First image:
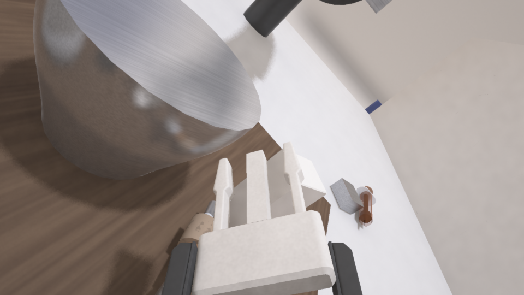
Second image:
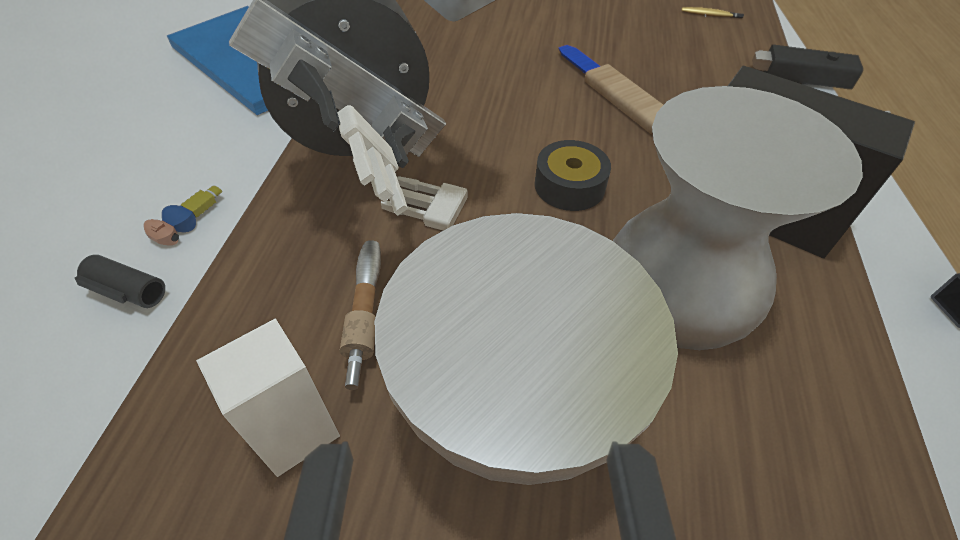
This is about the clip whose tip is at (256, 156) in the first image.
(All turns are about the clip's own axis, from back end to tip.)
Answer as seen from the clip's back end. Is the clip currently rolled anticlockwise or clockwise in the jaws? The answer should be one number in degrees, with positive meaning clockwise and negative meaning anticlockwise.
-16
